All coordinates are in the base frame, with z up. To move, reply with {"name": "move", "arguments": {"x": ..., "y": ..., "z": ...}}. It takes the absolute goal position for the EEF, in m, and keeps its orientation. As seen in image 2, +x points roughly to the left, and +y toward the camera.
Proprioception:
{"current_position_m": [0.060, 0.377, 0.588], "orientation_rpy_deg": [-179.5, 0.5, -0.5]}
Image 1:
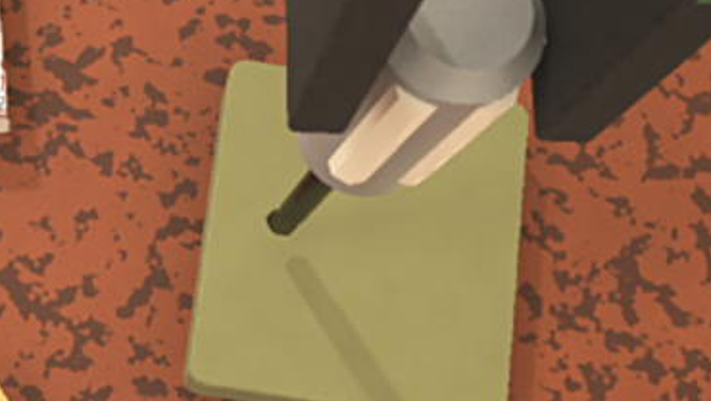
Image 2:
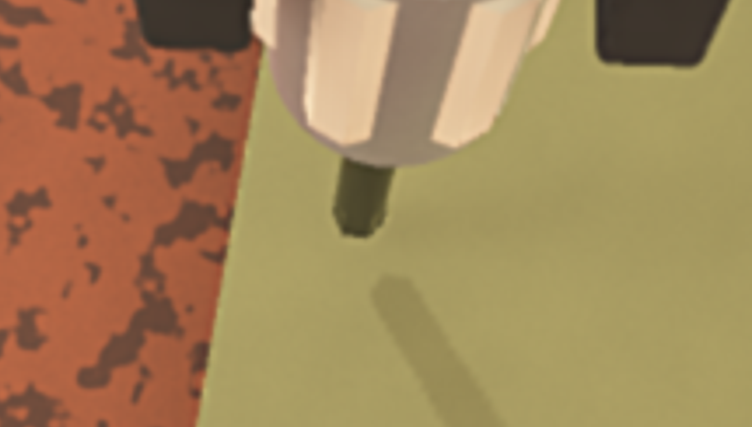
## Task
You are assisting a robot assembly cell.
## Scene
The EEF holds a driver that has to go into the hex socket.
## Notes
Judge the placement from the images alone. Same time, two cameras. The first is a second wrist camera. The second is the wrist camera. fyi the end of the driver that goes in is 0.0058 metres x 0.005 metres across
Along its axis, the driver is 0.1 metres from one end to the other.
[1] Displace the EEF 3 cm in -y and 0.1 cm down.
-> {"name": "move", "arguments": {"x": 0.060, "y": 0.347, "z": 0.587}}
